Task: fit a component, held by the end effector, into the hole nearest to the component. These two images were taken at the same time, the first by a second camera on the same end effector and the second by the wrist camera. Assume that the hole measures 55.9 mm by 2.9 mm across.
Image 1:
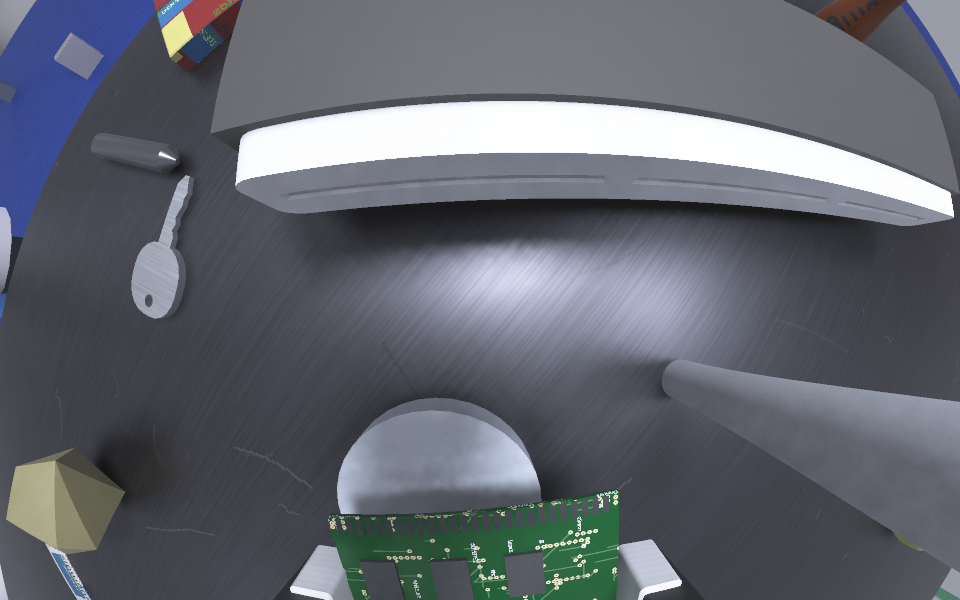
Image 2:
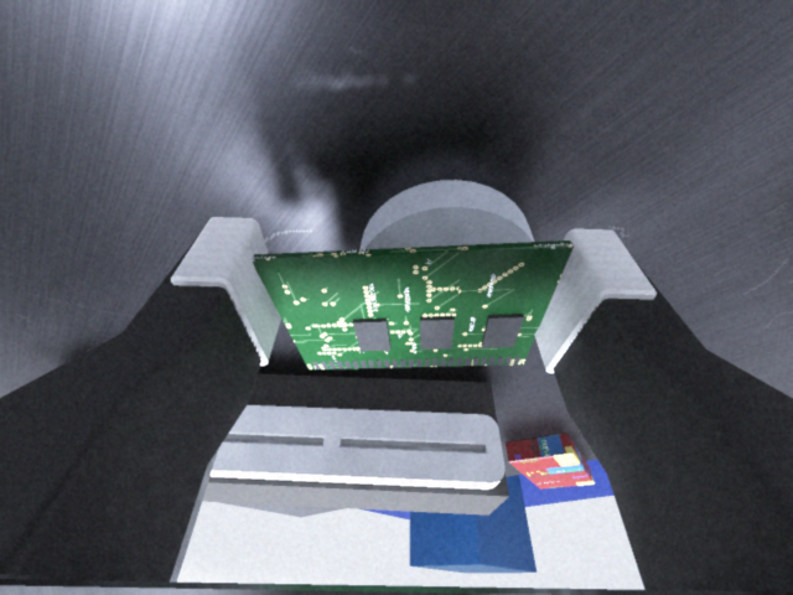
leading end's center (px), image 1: (470, 511)
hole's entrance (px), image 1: (442, 181)
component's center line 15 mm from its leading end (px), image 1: (479, 573)
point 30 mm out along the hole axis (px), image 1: (450, 365)
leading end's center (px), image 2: (414, 364)
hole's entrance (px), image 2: (412, 445)
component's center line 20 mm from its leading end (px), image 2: (411, 317)
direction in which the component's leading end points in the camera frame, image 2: [0.07, 0.65, 0.75]
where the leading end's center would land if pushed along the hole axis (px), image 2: (408, 442)
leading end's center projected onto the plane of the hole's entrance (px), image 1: (452, 182)

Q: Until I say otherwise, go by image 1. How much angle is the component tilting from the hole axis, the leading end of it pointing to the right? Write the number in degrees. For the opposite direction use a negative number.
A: -4

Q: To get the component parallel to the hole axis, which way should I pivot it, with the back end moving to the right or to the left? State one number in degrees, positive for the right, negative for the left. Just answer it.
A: -4

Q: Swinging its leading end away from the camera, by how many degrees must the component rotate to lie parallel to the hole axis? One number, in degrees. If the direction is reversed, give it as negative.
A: -1

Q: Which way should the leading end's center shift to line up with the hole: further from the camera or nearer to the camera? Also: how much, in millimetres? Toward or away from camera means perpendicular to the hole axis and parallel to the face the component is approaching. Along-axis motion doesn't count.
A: 0.8 mm nearer

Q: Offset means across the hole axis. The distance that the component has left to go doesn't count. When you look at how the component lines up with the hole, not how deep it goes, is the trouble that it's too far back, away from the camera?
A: Yes

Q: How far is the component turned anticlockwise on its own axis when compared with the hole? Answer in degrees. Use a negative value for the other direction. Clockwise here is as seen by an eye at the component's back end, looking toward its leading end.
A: 2

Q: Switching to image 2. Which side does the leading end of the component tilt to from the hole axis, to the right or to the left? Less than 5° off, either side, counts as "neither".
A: neither
